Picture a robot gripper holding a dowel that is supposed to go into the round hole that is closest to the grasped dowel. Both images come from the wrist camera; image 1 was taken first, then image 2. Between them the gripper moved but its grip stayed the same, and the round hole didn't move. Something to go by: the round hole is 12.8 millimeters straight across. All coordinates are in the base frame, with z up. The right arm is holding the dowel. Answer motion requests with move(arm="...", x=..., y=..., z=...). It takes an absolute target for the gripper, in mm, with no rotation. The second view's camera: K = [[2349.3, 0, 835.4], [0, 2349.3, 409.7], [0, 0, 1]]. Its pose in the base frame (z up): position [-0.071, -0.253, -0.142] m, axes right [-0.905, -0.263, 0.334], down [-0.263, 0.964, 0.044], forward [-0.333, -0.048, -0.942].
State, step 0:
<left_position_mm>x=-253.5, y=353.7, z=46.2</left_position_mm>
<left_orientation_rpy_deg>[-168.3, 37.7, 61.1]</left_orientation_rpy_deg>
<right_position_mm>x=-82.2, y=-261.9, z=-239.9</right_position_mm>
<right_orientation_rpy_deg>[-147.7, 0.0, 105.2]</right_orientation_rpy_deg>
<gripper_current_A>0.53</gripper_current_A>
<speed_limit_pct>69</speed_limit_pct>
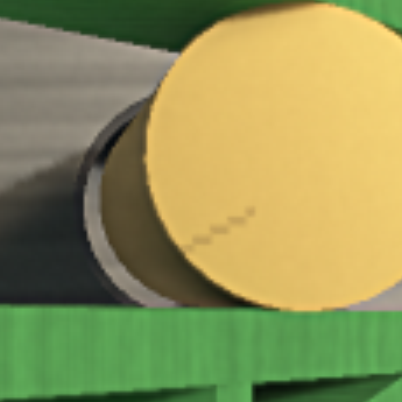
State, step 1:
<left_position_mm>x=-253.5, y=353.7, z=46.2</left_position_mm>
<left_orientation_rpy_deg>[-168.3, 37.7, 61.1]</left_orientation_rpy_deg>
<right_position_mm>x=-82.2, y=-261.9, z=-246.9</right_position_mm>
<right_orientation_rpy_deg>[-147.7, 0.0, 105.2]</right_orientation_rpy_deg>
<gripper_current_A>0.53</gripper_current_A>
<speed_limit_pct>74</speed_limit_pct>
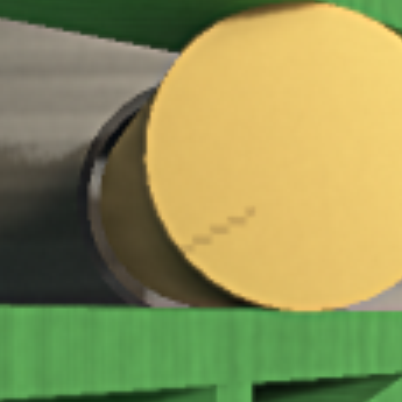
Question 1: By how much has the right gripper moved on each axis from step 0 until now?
x=0.0, y=0.0, z=-7.0

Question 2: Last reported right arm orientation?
[-147.7, 0.0, 105.2]

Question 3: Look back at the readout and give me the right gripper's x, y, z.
x=-82.2, y=-261.9, z=-246.9
